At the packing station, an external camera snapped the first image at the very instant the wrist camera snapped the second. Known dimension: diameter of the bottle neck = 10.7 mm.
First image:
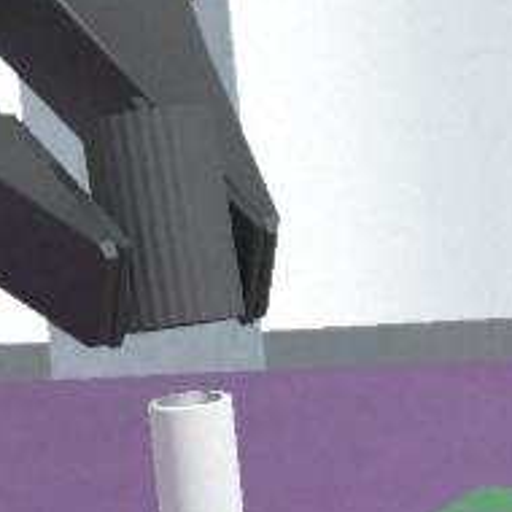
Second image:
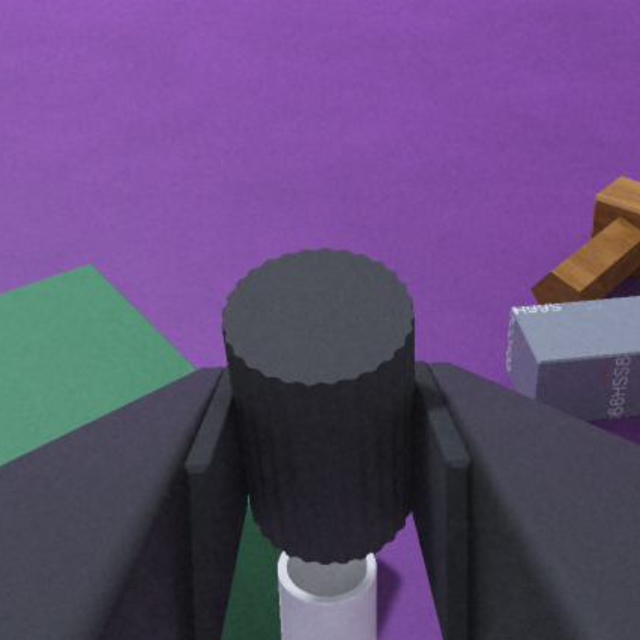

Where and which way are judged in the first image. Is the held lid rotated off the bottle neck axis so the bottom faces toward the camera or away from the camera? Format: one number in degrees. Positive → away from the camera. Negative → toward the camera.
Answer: -11
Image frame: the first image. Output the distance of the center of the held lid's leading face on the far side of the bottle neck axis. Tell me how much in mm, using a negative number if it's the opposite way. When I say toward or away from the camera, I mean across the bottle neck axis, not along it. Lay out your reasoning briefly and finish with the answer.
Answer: The first image: bottom at (179, 325), bottle neck at (189, 399)
The second image: bottom at (331, 494), bottle neck at (327, 565)
Let g be the gap along the axis, d the offset away from the first image's camera, and s the offset to the right in the first image
s ≈ -0.3 mm
In the first image it looks 9.5 mm out along the axis: 0.98 g + 0.19 d = 9.5
In the second image it looks 7.2 mm out along the axis: 0.69 g - 0.65 d + 0.31 s = 7.2
Solving: g = 9.8 mm, d = -0.8 mm
Final answer: -0.8
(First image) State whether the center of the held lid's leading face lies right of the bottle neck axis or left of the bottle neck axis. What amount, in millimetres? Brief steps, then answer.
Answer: Bottom at (179, 325), bottle neck at (189, 399)
Gap along the axis ≈ 9.8 mm
Pushed straight on, it lands at (187, 401)
Its miss has a component of 2.4 px left
Scale that way ≈ 7.82 px/mm
Offset = 2.4 / 7.82 = 0.3 mm
Final answer: 0.3 mm left
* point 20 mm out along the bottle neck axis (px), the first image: (173, 245)
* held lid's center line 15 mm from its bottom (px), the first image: (161, 208)
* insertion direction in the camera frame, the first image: [0.08, 0.97, 0.23]
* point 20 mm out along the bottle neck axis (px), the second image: (323, 421)
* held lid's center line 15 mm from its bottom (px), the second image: (324, 399)
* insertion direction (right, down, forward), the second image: [0.02, 0.85, 0.53]
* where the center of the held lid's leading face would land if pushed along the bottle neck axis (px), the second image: (332, 561)
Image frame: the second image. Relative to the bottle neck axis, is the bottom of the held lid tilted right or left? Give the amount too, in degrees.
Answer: 2 deg right
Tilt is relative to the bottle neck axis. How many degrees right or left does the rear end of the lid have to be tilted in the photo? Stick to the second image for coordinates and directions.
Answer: 2° right.
